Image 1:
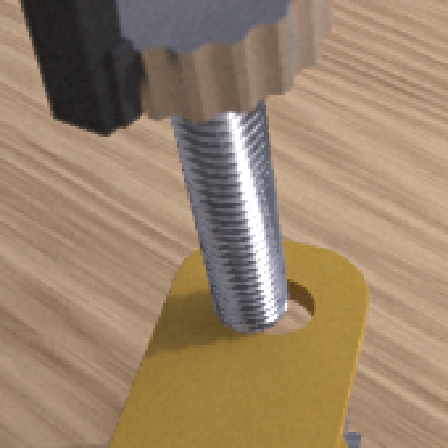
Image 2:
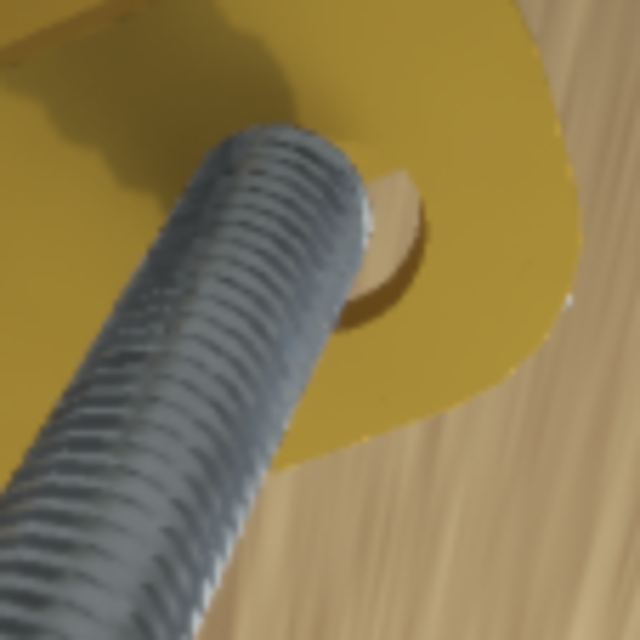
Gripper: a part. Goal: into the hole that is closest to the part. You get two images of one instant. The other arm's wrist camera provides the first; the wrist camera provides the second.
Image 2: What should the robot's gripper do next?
Tilt the part's rear end 16° to the right, pivoting on its tip. Move the part 4.3 mm to the right and 4.9 mm away from the viewer. Then guide it straight in.
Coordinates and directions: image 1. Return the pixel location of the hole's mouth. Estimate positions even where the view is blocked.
(275,305)
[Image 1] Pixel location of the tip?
(251,302)
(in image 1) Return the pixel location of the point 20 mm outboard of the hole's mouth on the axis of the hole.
(276,249)
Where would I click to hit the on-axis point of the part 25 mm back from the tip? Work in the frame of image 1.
(242,252)
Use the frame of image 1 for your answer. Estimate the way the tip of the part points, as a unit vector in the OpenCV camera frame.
[0.11, 0.47, 0.87]
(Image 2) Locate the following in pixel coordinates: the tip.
(283,212)
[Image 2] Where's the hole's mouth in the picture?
(327,240)
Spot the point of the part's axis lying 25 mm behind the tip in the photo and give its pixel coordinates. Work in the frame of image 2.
(222,328)
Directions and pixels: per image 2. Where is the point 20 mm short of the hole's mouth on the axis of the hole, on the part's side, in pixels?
(339,319)
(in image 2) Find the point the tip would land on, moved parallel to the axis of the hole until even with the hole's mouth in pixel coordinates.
(282,202)
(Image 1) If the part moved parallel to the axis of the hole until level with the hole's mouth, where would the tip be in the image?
(251,310)
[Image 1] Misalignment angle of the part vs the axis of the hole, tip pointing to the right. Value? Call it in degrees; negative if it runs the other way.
5
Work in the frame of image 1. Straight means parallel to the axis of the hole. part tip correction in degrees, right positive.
-5
